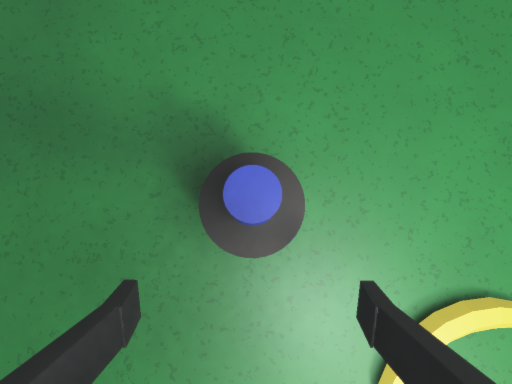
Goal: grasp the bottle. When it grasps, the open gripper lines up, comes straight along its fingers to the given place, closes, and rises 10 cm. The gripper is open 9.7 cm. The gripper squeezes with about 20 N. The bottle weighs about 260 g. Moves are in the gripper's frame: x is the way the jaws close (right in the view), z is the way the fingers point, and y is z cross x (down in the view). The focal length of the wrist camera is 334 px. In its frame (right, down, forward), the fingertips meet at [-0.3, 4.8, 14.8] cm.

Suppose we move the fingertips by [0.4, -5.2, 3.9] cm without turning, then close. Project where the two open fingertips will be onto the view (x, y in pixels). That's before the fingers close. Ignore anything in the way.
[164, 164] and [352, 166]

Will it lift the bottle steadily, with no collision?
Yes.
